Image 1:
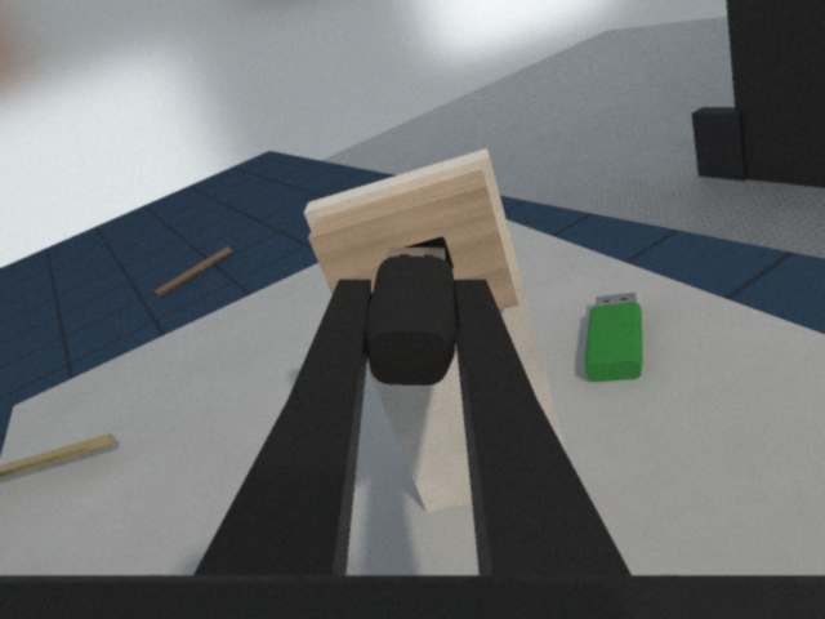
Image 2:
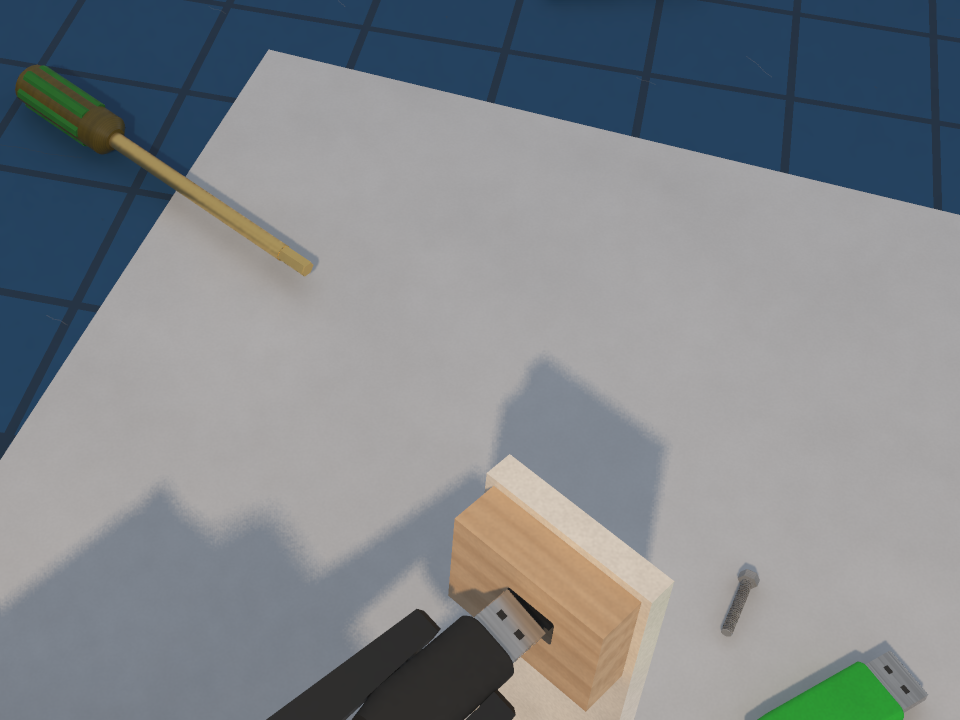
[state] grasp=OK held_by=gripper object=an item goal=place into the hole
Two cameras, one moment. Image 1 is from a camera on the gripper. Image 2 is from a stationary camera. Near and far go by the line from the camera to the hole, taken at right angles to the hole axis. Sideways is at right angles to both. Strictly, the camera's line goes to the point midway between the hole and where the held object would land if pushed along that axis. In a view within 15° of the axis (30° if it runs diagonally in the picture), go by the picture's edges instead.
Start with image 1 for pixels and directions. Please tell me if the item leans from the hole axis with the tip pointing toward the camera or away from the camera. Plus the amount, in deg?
away, 2 degrees

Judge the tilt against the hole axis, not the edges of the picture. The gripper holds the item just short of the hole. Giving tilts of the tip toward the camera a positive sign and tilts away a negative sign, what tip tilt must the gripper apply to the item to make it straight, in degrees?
+2°

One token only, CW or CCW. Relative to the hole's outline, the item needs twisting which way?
CCW

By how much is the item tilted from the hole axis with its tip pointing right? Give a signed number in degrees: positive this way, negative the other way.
1

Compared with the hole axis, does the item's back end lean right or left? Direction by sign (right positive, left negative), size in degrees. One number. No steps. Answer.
-1

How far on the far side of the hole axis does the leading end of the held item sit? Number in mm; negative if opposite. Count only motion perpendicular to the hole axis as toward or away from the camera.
0.1

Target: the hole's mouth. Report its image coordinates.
(421, 260)

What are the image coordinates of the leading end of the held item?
(417, 263)

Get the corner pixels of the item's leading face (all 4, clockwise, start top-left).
(389, 246), (444, 247), (443, 279), (390, 278)

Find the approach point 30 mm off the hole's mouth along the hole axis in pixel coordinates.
(420, 334)

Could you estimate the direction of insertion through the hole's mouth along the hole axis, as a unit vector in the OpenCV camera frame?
[0.02, -0.47, 0.88]

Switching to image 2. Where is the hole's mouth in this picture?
(529, 616)

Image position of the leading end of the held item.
(521, 616)

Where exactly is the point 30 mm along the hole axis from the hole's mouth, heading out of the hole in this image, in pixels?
(418, 717)

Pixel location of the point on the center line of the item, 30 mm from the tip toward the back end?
(409, 713)

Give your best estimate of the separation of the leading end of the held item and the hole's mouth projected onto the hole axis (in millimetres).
1.2 mm

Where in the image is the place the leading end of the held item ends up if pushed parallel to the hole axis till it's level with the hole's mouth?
(525, 612)

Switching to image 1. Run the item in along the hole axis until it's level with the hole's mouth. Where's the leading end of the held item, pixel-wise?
(417, 260)
